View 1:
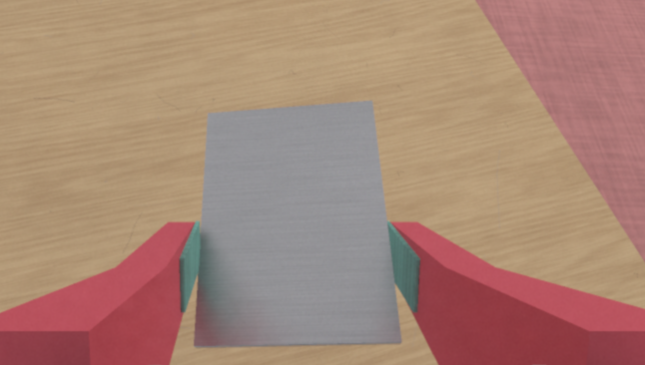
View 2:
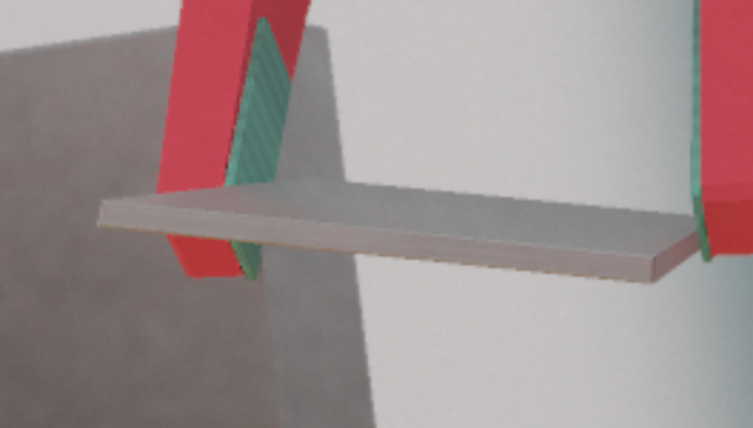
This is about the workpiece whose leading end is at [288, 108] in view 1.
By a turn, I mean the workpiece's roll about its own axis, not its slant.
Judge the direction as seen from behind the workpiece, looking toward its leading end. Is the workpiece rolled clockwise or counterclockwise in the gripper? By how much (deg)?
8 degrees counterclockwise
